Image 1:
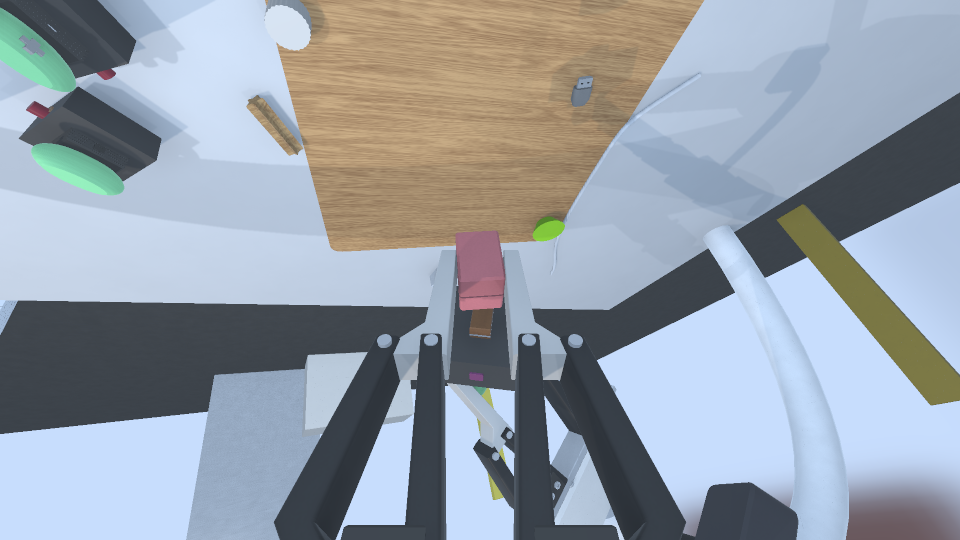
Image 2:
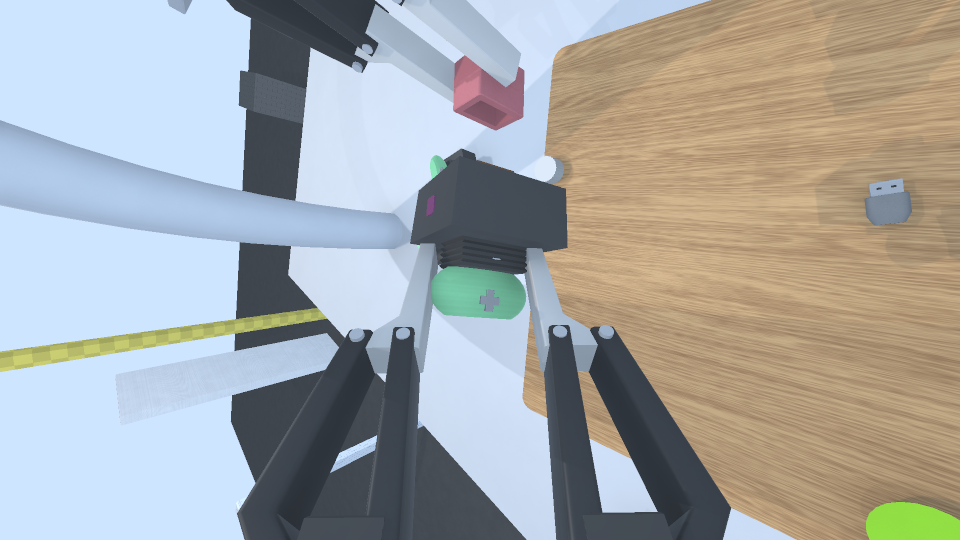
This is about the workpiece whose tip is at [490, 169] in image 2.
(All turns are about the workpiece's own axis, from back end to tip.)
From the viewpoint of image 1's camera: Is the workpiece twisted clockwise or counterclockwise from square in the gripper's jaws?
Counterclockwise
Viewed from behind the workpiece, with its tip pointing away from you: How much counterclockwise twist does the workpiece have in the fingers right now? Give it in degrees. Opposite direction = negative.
-28.9
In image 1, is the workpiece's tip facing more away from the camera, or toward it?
Toward
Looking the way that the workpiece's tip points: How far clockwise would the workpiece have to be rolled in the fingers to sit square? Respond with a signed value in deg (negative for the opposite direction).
-28.9
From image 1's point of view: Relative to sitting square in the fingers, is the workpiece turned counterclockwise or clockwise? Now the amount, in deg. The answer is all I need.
Counterclockwise, 28.9°
